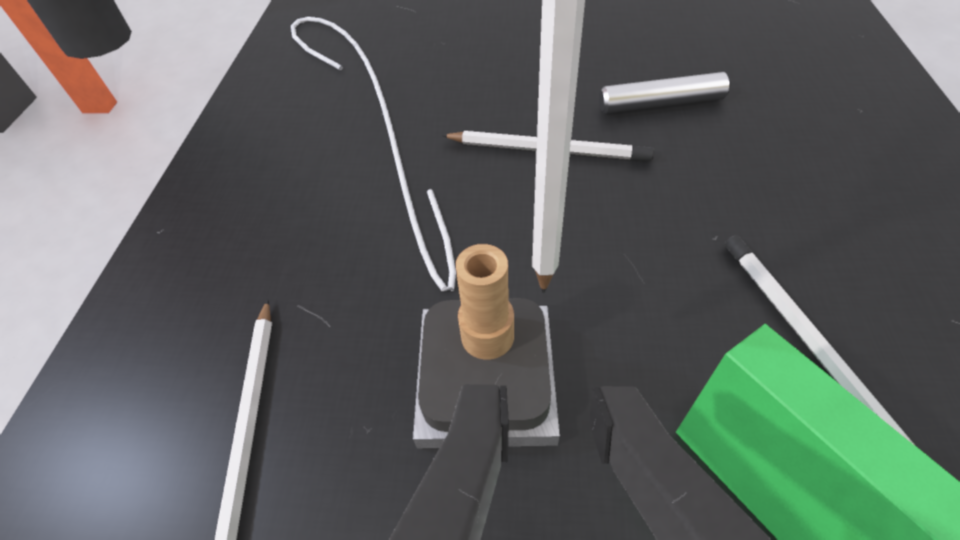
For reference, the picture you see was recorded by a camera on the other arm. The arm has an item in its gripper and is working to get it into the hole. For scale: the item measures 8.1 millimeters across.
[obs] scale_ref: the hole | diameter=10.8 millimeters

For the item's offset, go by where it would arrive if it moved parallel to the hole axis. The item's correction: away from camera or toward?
Away from the camera.

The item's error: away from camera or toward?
Toward the camera.

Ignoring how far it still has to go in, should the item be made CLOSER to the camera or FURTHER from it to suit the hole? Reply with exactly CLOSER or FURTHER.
FURTHER

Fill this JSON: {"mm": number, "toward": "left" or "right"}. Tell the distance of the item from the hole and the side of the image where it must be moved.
{"mm": 21.0, "toward": "left"}

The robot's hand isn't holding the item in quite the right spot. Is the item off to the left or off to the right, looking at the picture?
It's off to the right.
